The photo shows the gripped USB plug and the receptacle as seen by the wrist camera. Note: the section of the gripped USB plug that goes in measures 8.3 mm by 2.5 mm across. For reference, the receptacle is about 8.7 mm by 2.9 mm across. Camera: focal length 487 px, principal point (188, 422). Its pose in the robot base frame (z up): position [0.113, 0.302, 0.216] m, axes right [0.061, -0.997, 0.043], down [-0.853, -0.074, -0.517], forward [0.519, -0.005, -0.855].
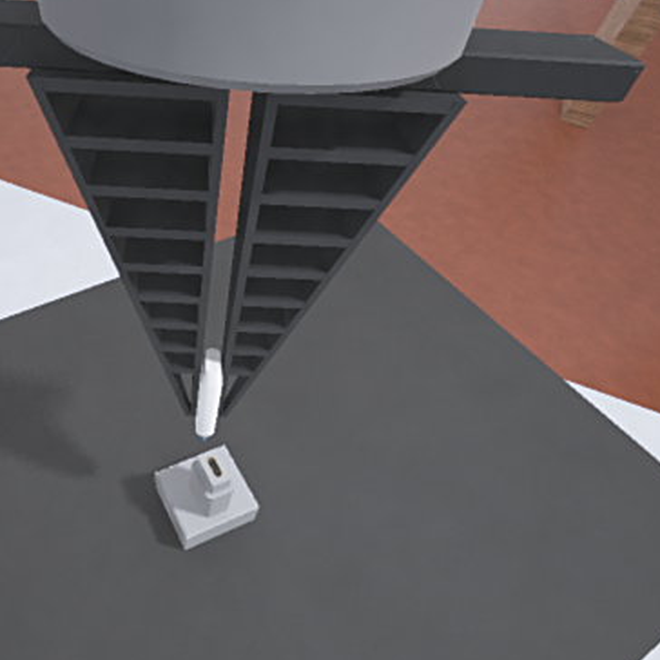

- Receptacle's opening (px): (214, 466)
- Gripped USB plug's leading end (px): (203, 430)
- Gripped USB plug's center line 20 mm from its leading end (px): (207, 399)
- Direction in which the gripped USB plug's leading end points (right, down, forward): [-0.04, 0.52, 0.85]
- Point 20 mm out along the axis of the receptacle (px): (219, 441)
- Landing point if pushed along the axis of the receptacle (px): (200, 453)
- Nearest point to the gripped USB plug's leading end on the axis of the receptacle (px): (219, 445)
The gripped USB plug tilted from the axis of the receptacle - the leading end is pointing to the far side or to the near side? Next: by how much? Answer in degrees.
0°
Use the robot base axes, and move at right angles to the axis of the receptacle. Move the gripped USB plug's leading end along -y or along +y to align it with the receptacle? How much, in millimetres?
5.9 mm -y
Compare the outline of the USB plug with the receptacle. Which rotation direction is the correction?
Counterclockwise
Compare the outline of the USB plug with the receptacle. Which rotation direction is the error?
Clockwise
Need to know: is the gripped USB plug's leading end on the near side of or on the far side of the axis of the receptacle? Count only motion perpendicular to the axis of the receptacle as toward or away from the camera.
Far side
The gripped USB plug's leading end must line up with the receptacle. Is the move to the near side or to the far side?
Near side
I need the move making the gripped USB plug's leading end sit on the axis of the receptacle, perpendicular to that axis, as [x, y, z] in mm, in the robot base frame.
[-5.5, -5.9, 0.0]
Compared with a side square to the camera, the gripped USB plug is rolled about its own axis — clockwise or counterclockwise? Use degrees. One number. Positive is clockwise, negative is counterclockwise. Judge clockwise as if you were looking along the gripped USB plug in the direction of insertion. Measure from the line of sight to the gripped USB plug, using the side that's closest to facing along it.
-7
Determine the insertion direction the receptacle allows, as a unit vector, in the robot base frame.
[0.00, 0.00, -1.00]
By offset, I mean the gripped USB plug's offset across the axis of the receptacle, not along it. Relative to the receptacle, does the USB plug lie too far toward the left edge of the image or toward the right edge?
It lies too far toward the left edge.
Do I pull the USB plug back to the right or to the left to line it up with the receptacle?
right
